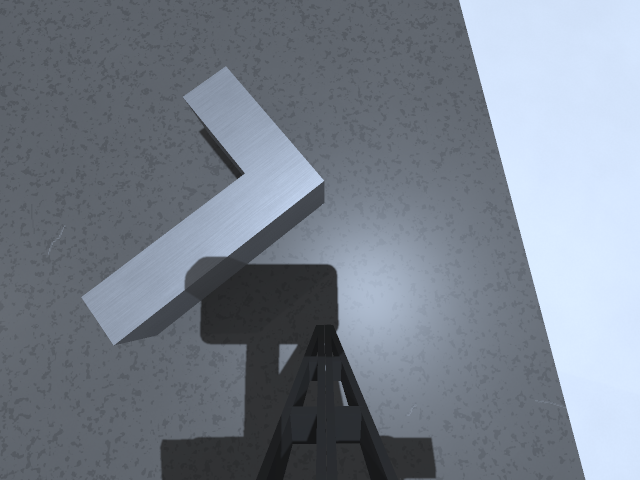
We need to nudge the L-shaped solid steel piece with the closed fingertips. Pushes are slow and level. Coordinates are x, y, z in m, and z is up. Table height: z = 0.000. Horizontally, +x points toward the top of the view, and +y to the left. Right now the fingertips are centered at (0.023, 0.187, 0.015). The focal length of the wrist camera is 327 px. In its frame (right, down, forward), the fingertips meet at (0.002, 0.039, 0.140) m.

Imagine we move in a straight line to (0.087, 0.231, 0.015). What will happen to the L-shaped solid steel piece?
It slides, and turns counterclockwise by about 20° (seen from above).
